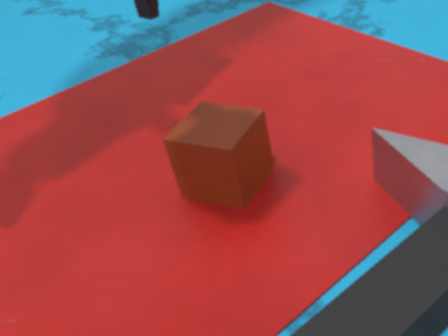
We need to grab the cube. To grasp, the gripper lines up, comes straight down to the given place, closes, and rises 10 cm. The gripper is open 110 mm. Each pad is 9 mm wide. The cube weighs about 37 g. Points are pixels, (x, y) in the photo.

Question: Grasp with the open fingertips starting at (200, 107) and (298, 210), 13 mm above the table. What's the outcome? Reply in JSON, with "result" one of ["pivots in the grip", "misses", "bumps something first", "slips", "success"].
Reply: {"result": "slips"}
